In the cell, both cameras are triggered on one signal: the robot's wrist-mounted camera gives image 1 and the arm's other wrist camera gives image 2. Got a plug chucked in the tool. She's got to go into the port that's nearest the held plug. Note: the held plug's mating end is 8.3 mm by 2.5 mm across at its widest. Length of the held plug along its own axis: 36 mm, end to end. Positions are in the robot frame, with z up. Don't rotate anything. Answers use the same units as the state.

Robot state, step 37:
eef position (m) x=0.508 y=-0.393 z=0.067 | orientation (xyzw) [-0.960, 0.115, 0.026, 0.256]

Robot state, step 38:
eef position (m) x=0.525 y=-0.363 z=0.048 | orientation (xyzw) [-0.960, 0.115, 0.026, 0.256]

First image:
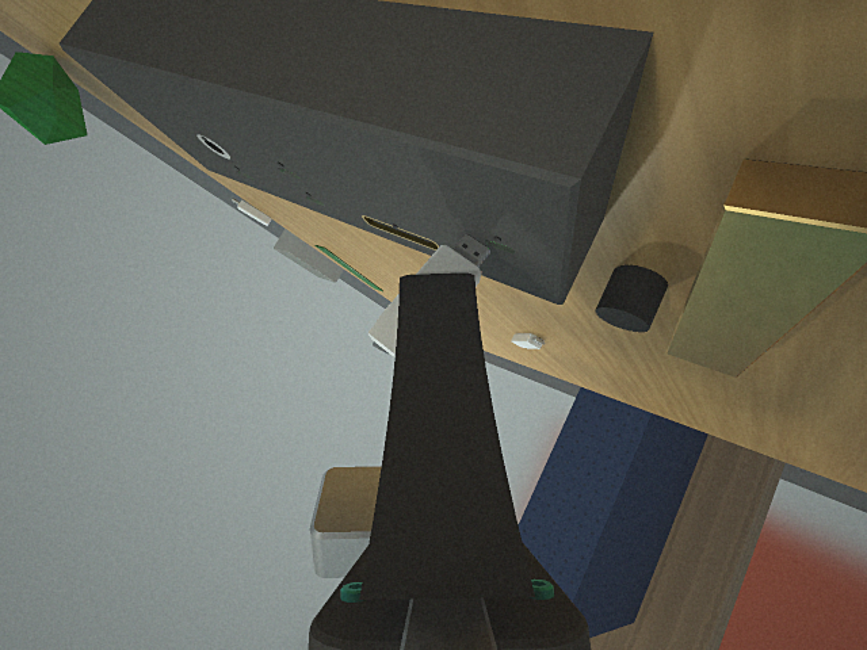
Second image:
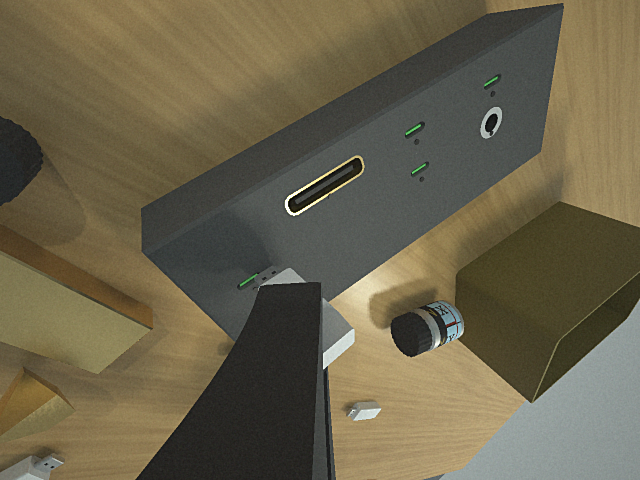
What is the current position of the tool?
x=0.525 y=-0.363 z=0.048
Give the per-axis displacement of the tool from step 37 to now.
x=0.017 y=0.030 z=-0.019
